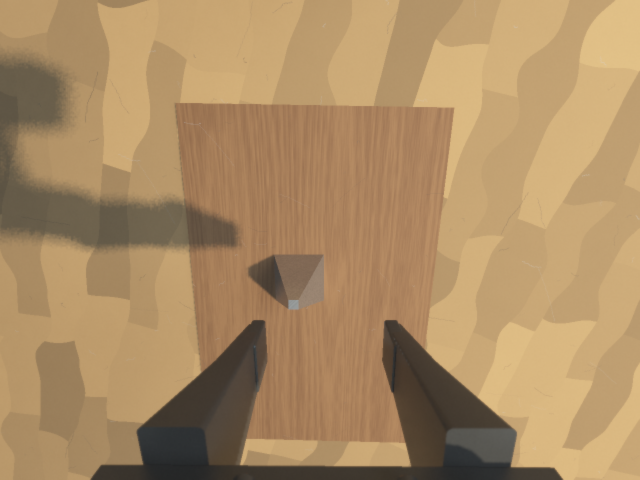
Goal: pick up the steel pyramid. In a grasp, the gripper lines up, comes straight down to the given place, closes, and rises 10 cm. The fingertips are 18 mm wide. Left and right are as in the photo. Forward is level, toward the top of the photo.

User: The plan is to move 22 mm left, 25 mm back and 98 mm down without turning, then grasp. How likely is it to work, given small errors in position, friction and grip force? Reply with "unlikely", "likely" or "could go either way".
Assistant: could go either way

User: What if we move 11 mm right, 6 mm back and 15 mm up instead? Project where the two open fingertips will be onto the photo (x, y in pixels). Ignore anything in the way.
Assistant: (288, 376) and (417, 376)
